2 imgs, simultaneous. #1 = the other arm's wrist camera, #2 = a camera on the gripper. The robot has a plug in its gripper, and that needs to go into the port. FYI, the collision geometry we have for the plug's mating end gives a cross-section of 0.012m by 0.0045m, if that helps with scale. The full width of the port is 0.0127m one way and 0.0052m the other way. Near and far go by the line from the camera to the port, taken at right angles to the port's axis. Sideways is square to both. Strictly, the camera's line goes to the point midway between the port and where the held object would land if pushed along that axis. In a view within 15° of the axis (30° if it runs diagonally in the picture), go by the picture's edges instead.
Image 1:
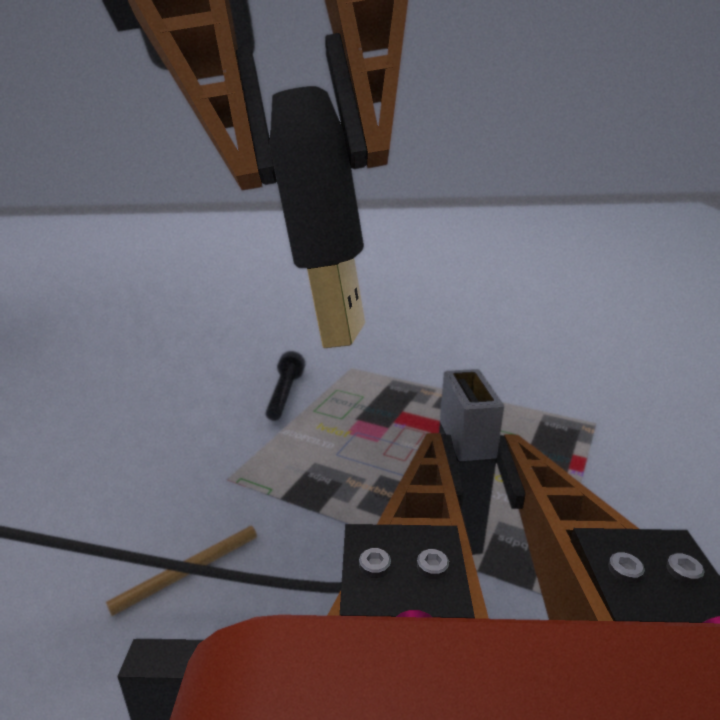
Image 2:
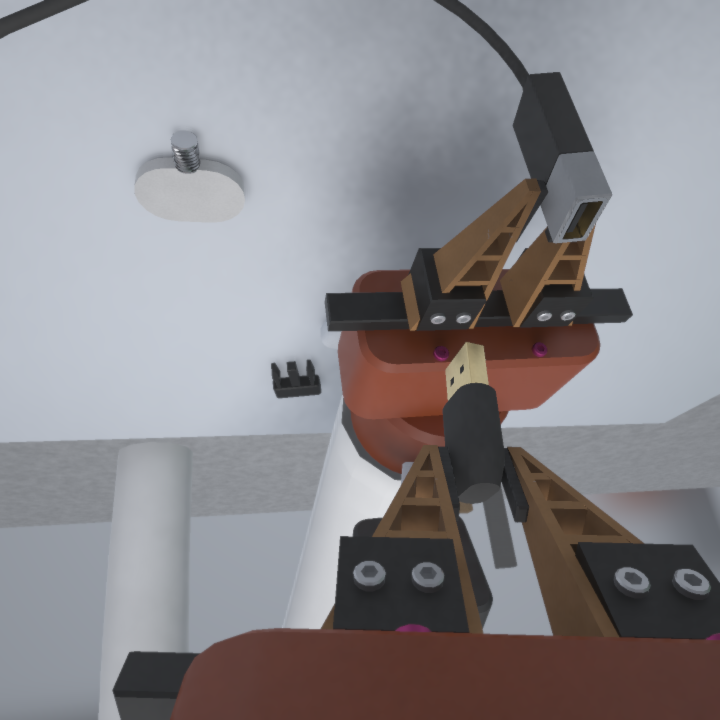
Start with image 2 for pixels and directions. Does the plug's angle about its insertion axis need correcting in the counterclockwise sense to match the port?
Yes.
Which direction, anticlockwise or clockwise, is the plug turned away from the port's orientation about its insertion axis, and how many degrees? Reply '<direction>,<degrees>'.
clockwise,17
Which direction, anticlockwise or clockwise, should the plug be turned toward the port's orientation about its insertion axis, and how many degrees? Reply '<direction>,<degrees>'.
anticlockwise,17
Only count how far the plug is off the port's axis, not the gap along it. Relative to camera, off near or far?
Far
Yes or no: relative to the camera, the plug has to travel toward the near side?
Yes
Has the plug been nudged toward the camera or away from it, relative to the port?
Away from it
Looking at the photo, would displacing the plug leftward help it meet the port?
No
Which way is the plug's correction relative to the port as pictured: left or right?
Right
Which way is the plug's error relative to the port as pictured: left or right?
Left
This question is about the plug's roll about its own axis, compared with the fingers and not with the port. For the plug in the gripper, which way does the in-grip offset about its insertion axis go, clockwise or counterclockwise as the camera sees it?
clockwise
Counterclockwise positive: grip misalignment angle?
-17°
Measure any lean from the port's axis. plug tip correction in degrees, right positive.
-4
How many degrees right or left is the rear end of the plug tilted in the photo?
4° left.
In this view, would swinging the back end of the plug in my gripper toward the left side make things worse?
Yes
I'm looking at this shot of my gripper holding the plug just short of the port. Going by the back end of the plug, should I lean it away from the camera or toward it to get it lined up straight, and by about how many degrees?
Away from the camera, 13°
